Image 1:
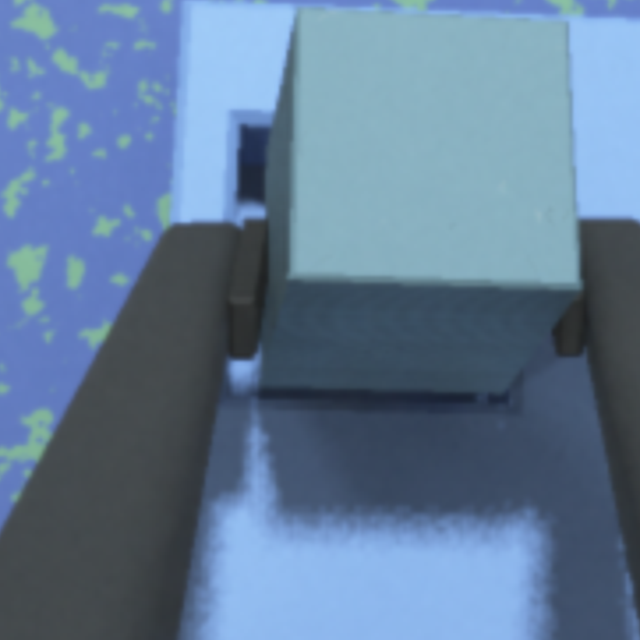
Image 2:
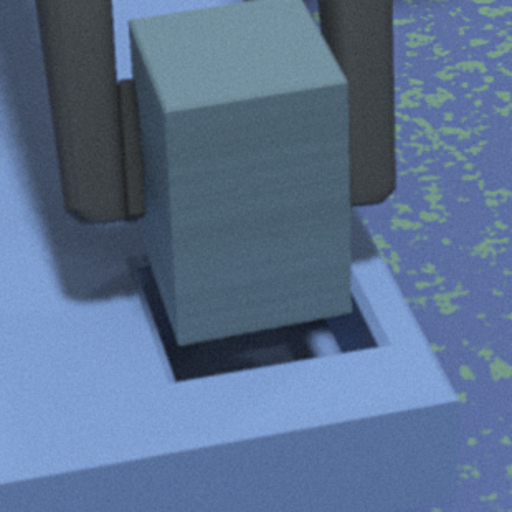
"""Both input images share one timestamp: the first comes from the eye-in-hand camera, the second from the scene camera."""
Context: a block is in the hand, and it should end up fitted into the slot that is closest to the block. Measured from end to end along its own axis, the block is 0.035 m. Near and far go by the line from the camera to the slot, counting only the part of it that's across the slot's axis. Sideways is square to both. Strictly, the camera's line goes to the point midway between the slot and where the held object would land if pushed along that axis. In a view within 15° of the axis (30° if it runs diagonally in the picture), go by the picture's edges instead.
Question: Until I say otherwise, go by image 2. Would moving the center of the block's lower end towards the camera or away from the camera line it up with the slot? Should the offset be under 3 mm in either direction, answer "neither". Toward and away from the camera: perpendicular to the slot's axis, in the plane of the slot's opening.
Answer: neither

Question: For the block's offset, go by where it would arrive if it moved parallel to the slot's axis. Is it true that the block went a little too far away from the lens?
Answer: Yes

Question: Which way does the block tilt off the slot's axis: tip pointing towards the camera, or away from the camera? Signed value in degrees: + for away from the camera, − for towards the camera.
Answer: 3

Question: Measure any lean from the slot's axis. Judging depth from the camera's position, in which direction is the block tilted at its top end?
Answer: Toward the camera's position

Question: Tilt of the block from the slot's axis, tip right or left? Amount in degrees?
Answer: right, 1°
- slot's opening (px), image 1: [371, 257]
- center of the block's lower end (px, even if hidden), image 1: [381, 270]
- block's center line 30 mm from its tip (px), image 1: [427, 162]
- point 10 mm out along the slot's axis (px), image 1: [382, 229]
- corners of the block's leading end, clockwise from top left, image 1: [270, 156], [491, 165], [497, 390], [263, 383]
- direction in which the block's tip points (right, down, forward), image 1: [-0.13, 0.48, 0.87]
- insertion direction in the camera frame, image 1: [-0.10, 0.44, 0.89]
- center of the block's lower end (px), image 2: [244, 279]
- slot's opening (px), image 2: [253, 300]
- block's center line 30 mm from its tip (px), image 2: [236, 81]
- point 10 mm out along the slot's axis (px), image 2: [252, 234]
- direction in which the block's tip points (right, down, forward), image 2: [0.02, 0.89, 0.45]
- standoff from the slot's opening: 2.2 mm
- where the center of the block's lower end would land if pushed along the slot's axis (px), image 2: [245, 293]
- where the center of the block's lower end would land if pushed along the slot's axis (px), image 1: [379, 276]
